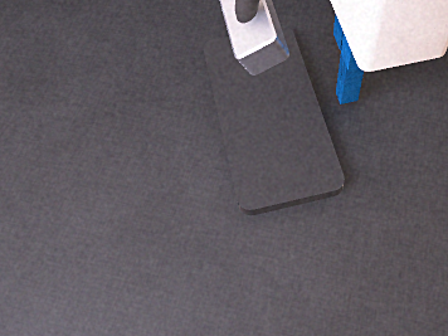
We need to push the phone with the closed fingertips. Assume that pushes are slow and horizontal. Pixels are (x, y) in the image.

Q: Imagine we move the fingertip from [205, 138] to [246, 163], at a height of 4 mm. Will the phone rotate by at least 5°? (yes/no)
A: yes

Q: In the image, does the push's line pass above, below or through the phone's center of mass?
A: Below it

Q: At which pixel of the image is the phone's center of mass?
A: [268, 111]

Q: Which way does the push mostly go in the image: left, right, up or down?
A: right
